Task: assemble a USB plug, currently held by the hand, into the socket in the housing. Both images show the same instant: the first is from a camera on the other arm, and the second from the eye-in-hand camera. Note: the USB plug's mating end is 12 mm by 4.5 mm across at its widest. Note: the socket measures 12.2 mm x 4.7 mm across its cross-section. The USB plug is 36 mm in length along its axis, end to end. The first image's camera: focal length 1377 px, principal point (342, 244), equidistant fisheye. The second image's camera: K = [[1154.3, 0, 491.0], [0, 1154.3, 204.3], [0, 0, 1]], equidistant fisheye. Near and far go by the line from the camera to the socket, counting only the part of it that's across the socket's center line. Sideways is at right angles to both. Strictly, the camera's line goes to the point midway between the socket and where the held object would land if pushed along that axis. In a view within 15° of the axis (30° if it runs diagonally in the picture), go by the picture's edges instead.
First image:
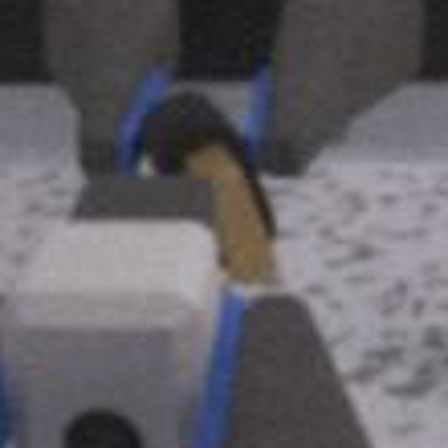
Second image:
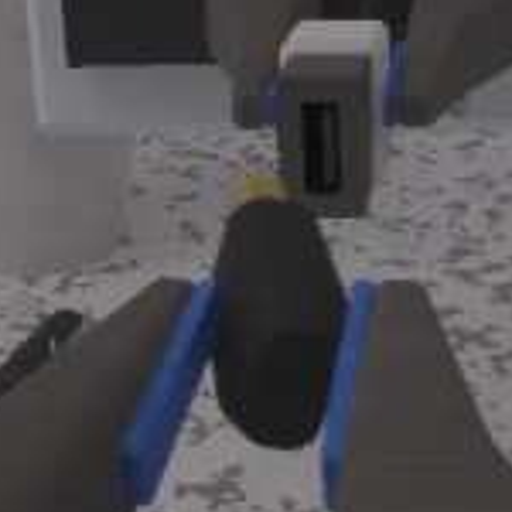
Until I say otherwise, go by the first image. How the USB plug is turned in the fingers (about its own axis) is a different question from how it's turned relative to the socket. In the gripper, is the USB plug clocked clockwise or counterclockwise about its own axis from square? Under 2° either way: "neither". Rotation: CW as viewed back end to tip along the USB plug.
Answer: Clockwise

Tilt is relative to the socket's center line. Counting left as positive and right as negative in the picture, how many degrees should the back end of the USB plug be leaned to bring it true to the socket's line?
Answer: -13.9°

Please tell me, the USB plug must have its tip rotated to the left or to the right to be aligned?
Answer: To the left.

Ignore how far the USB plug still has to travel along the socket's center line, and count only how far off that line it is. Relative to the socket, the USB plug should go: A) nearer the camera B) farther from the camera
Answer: A

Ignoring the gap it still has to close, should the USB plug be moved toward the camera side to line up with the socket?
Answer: Yes

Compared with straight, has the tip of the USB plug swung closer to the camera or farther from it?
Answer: closer

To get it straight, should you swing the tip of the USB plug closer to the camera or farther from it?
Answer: farther

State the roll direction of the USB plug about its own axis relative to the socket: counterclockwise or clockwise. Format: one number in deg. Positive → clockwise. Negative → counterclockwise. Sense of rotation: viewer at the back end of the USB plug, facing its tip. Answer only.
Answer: +19.6
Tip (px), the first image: (241, 231)
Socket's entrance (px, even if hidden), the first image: (154, 274)
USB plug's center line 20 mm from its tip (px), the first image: (207, 179)
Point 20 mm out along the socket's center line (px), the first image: (179, 195)
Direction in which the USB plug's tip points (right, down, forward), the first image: [0.27, 0.31, -0.91]
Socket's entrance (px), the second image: (321, 148)
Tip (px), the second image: (248, 222)
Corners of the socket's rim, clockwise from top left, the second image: (300, 102), (338, 101), (341, 193), (304, 193)
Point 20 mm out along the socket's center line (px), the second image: (300, 203)
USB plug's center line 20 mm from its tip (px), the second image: (269, 305)
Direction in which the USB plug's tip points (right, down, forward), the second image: [-0.29, -0.40, 0.87]
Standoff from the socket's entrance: 17.8 mm
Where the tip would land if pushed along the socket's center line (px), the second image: (272, 171)
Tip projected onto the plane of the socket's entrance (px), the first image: (228, 305)
